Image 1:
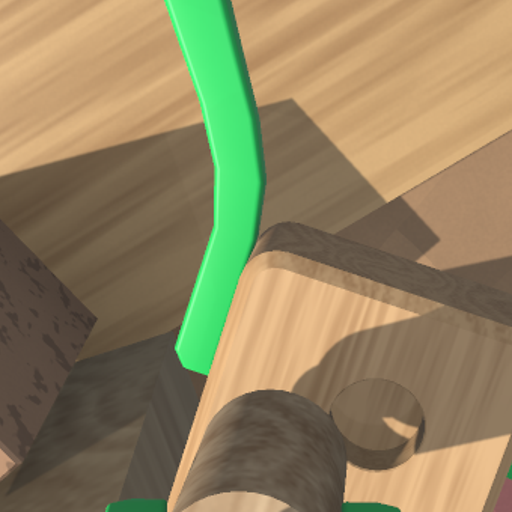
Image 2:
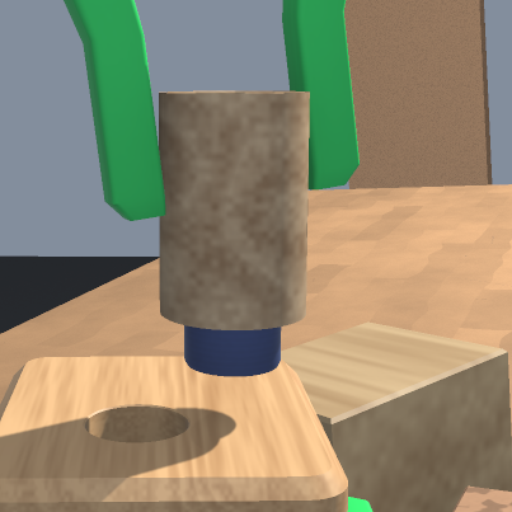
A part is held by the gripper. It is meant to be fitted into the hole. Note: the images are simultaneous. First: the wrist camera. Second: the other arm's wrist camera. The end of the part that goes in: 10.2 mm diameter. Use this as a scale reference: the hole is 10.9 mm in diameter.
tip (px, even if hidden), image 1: [278, 437]
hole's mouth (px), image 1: [376, 425]
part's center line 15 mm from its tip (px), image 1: [262, 501]
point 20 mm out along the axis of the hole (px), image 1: [372, 509]
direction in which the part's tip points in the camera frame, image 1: [0.11, -0.17, 0.98]
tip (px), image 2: [232, 362]
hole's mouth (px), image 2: [137, 422]
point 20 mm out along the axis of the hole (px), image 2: [135, 233]
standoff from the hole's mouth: 6 mm
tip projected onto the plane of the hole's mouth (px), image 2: [232, 413]
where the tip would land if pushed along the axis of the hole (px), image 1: [284, 417]
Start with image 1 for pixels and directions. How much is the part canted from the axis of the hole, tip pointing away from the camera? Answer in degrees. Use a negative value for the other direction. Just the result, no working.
0.0
